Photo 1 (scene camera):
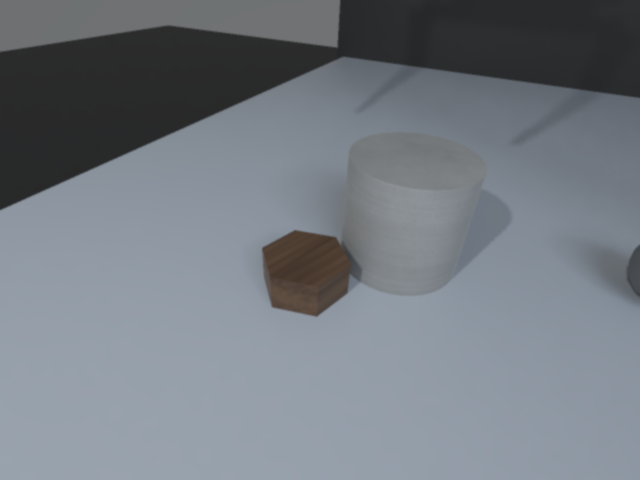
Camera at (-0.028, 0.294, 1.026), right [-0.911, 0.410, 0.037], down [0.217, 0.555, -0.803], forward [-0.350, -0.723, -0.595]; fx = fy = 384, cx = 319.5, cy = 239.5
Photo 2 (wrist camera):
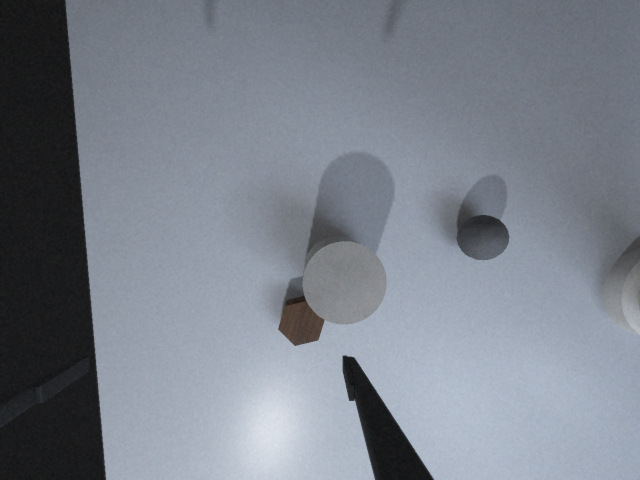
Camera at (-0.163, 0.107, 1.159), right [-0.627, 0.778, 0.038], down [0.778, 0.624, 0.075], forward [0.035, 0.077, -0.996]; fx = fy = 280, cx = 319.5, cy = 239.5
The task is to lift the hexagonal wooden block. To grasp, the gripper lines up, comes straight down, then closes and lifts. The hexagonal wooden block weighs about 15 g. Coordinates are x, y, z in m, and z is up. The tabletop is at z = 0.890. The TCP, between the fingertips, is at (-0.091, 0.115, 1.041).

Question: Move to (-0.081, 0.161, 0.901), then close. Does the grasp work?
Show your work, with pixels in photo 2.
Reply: Open fingertips: (242, 322) and (356, 323)
Their height above the table: 0.011 m
Way in: clear.
The fingers overlap it by 0.008 m from their tips.
Width at the pads: 0.041 m
Once gripped, the pads press on it about 10° from head-on.
Weight: about 15 g
Center of mass: (302, 319), 0.003 m horizontally from the middle of where it's gripped
The pads can hold that.
Answer: Yes

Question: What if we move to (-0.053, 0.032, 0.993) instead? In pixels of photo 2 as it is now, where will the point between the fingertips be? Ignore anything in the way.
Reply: (89, 285)

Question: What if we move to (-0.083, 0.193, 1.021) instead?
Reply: (340, 442)

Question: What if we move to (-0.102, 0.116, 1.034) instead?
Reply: (240, 336)

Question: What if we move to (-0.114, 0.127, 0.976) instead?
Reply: (286, 296)

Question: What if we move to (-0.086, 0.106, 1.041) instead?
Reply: (193, 358)

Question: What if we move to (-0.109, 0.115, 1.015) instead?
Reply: (256, 309)

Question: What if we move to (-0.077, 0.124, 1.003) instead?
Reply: (237, 355)
